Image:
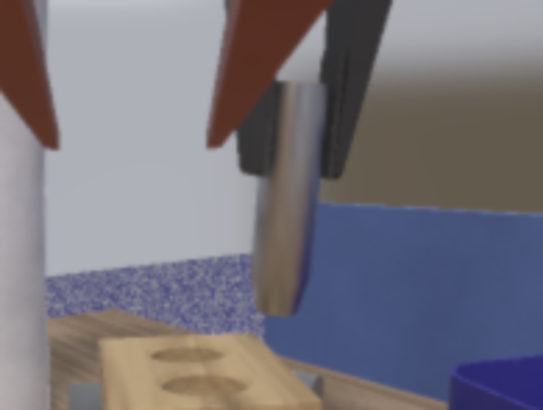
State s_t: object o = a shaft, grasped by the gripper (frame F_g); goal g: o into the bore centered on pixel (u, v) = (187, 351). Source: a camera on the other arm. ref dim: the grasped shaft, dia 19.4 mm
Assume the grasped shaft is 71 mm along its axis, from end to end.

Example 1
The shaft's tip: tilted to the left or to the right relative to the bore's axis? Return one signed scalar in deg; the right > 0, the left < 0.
-5

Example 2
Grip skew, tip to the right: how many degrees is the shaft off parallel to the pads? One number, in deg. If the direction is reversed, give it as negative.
0

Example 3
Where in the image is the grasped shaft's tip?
[276, 310]

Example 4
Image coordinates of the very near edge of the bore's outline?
[185, 361]

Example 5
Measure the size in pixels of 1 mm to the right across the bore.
3.2

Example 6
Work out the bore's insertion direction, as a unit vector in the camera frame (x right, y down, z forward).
[0.02, 0.98, 0.19]

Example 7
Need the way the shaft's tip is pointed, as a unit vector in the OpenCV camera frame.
[-0.06, 0.97, 0.23]

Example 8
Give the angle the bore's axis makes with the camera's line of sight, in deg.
76°

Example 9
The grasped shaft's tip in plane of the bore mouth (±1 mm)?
No

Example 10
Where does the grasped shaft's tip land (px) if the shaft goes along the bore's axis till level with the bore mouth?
[276, 342]
